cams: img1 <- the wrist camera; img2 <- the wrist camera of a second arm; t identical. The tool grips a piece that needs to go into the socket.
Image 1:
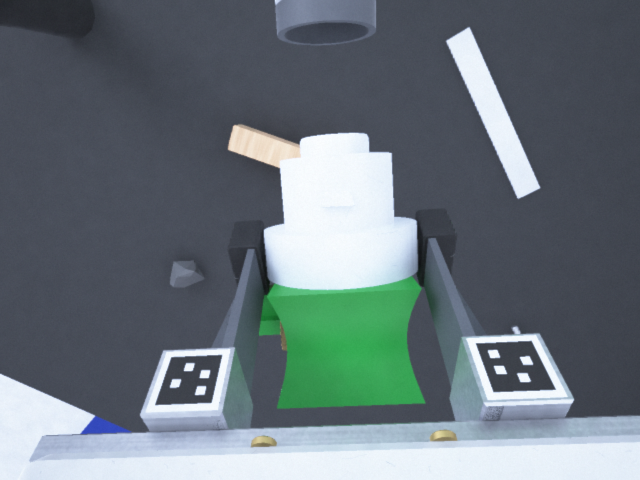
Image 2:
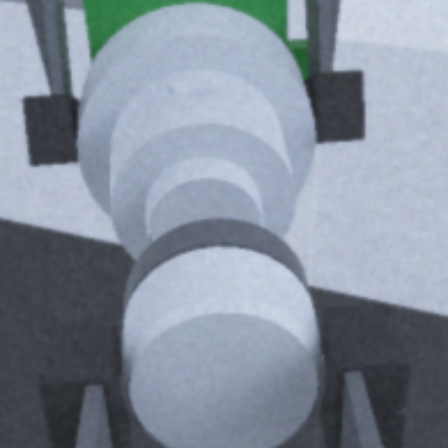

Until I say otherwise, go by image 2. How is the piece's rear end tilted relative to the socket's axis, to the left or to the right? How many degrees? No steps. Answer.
1° left
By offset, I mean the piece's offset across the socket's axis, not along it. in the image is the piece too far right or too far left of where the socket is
too far left
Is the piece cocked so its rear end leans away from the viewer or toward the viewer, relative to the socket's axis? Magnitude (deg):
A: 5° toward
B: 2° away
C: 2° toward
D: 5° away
A
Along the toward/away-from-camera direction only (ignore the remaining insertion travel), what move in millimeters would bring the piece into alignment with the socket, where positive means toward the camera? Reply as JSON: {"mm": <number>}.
{"mm": 3.4}
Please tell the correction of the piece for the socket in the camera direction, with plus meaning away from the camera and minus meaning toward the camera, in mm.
-3.4 mm
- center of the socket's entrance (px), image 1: (326, 34)
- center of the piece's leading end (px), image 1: (333, 137)
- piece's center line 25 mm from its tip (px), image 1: (338, 213)
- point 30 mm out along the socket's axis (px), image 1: (330, 136)
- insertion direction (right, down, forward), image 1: [-0.05, -0.97, -0.23]
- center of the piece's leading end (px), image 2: (205, 226)
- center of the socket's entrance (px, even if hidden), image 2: (216, 298)
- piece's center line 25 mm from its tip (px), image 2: (197, 159)
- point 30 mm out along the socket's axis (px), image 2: (210, 211)
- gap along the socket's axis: 30.4 mm
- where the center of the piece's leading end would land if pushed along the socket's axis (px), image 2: (211, 316)
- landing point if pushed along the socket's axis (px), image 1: (330, 36)
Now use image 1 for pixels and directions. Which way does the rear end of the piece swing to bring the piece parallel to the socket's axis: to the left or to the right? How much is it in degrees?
1° left
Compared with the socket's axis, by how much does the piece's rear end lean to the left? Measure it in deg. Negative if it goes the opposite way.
-1
